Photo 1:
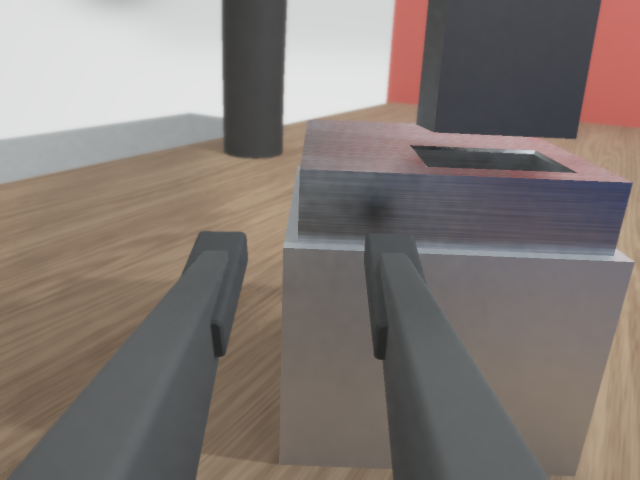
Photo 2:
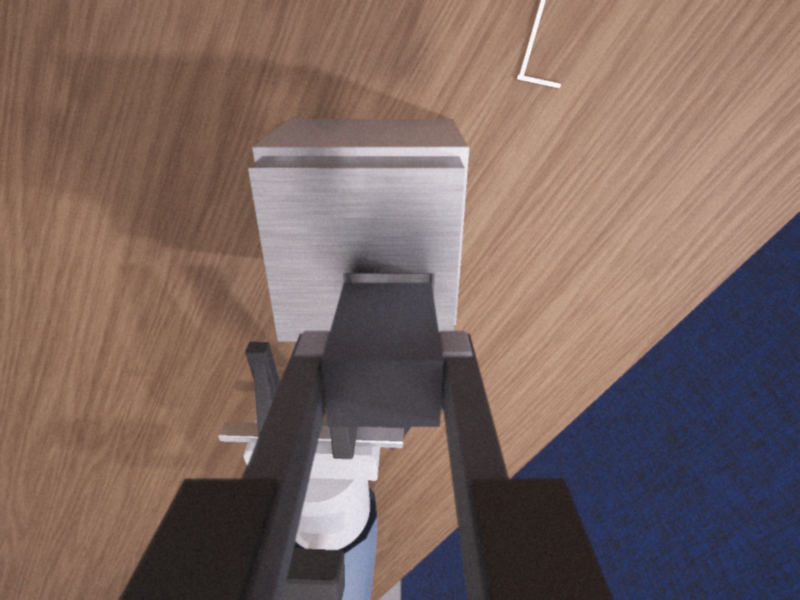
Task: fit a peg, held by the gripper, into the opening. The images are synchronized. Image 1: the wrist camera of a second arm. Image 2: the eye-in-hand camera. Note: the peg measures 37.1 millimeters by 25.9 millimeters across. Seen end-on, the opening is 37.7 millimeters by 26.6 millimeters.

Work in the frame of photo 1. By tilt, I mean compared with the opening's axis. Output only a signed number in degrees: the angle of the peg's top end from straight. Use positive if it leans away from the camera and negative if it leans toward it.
4
